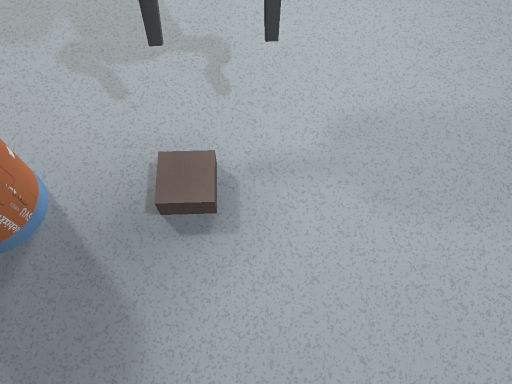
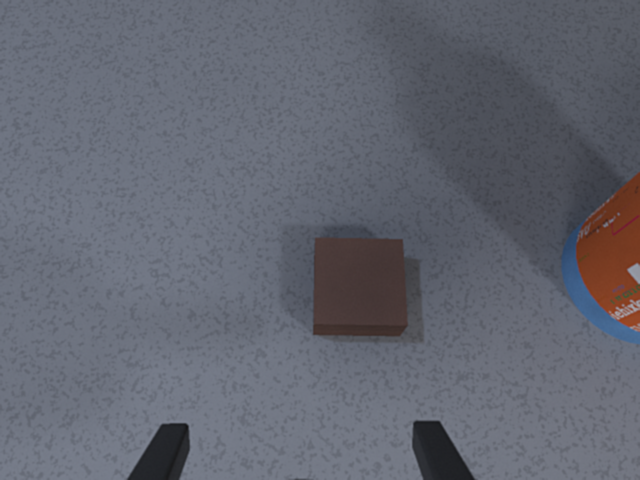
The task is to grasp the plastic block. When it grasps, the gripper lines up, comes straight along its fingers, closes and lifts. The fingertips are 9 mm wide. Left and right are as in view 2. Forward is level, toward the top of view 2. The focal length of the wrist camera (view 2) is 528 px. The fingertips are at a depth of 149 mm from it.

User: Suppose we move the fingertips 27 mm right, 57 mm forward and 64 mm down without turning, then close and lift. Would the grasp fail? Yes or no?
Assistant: No

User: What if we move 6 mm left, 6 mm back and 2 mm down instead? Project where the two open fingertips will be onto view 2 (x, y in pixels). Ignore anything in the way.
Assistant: (166, 462) and (391, 459)

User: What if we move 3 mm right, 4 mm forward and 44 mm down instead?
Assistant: (222, 432) and (395, 429)
